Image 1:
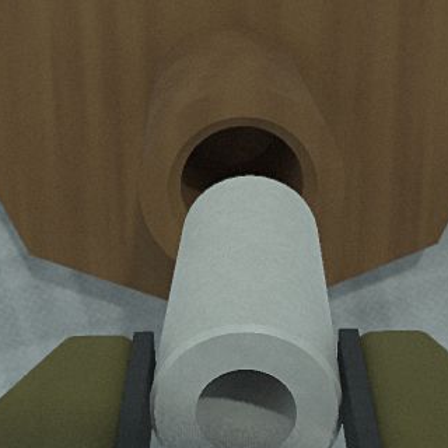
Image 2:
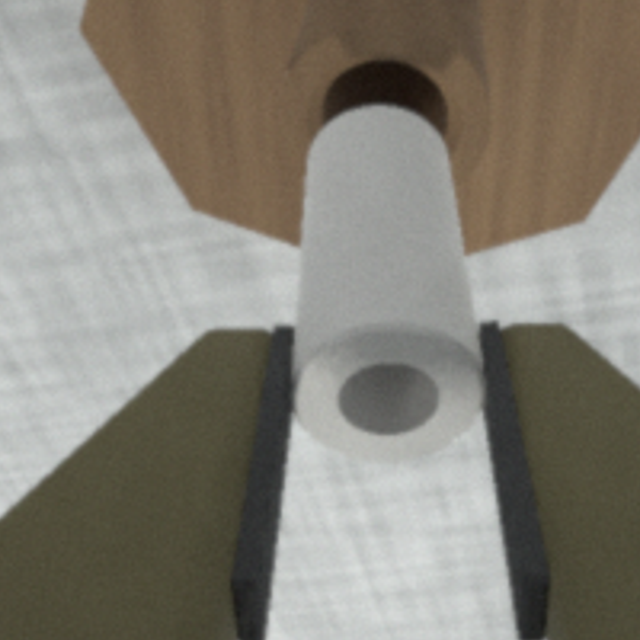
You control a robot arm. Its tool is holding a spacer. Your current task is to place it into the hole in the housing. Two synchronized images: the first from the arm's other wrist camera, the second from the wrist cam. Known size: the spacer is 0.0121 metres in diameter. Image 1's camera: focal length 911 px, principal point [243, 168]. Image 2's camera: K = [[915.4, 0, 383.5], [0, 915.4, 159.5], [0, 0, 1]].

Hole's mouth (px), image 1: [242, 189]
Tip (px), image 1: [250, 239]
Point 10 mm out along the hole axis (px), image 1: [249, 229]
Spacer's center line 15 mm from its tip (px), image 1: [248, 322]
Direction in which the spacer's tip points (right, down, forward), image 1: [0.02, -0.33, 0.94]
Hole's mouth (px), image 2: [383, 123]
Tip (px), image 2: [378, 167]
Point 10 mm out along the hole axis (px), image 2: [378, 181]
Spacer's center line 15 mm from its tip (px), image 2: [383, 280]
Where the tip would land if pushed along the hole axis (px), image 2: [383, 112]
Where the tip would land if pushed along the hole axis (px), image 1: [243, 200]
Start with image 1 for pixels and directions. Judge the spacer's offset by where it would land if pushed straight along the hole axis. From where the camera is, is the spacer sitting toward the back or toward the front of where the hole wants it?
back
